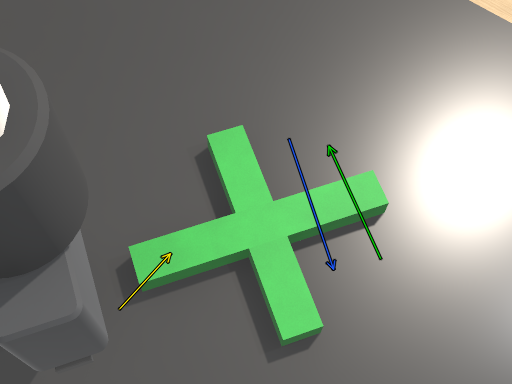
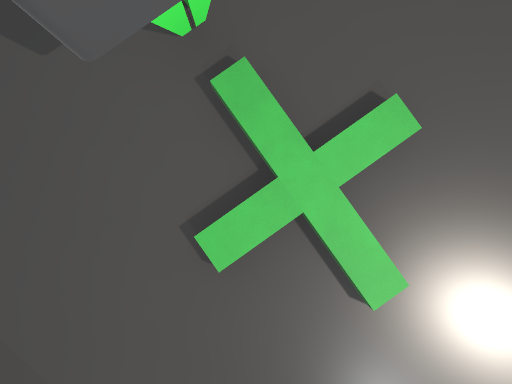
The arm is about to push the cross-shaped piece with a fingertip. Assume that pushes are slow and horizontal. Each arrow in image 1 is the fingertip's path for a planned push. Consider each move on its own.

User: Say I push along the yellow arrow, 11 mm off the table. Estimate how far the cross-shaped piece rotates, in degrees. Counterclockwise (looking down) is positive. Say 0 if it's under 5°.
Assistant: -8

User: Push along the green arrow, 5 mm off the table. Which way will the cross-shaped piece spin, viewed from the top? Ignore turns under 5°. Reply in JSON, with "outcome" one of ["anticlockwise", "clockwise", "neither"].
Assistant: {"outcome": "anticlockwise"}
